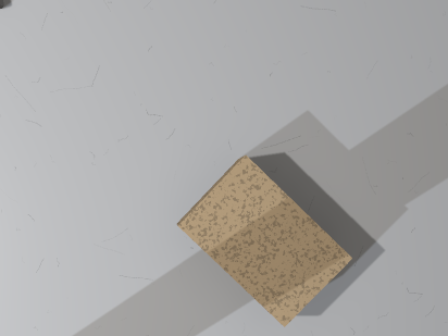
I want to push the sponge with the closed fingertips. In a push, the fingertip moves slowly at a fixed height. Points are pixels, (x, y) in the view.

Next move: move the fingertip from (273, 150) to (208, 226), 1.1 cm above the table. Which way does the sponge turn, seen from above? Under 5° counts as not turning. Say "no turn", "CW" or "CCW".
CCW
